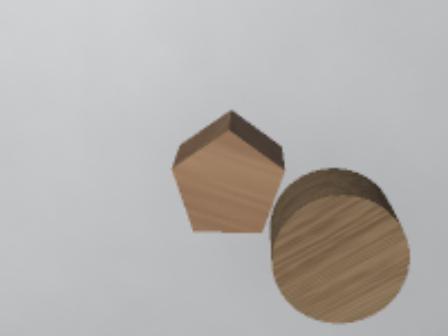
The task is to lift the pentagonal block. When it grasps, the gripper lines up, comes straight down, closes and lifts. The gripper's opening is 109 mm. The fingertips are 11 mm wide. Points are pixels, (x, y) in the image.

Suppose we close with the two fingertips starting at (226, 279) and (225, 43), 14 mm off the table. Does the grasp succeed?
Yes.
